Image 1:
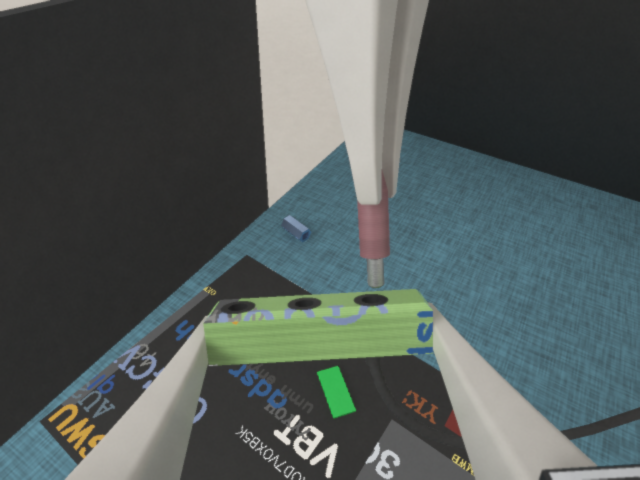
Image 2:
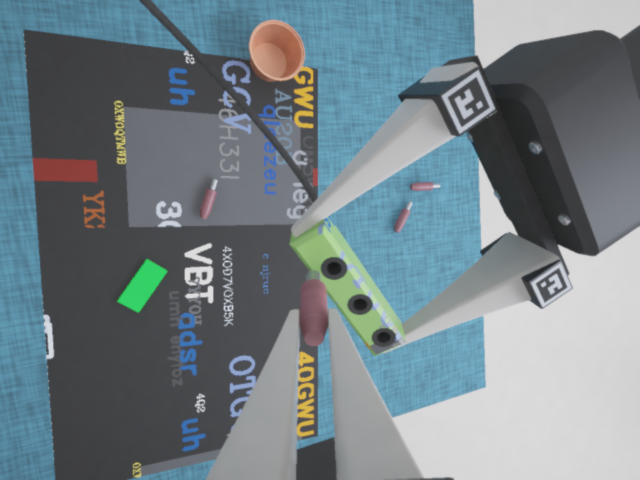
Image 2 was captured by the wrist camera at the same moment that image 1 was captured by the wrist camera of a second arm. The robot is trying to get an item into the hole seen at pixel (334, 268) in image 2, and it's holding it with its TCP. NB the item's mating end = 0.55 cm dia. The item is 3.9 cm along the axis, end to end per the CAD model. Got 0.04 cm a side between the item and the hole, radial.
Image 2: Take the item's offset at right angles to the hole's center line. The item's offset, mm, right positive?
-8 mm
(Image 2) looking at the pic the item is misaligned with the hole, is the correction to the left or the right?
to the right
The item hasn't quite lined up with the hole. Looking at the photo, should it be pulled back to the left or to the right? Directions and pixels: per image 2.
It should be pulled back to the right.
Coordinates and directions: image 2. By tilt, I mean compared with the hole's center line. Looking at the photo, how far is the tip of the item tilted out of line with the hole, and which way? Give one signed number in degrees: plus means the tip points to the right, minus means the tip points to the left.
-2°
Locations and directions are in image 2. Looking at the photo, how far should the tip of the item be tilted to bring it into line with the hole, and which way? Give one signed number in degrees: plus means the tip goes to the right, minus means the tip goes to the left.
2°
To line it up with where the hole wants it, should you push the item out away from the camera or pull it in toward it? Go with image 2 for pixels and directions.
Pull in
